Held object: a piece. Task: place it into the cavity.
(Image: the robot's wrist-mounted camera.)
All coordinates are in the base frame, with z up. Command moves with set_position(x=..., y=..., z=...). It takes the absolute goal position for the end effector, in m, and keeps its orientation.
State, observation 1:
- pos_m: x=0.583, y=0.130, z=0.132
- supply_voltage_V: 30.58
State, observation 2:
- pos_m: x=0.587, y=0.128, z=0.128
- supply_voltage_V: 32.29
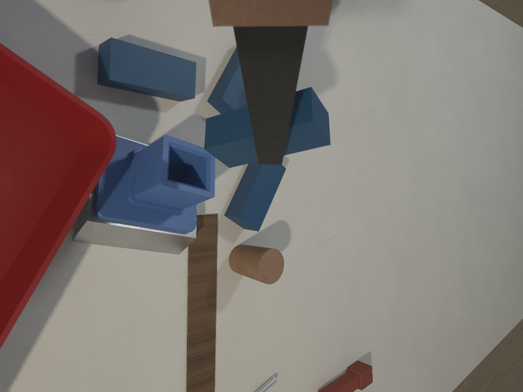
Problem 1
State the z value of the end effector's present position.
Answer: 0.128 m
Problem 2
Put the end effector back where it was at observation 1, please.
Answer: set_position(x=0.583, y=0.130, z=0.132)
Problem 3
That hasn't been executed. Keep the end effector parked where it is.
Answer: set_position(x=0.587, y=0.128, z=0.128)
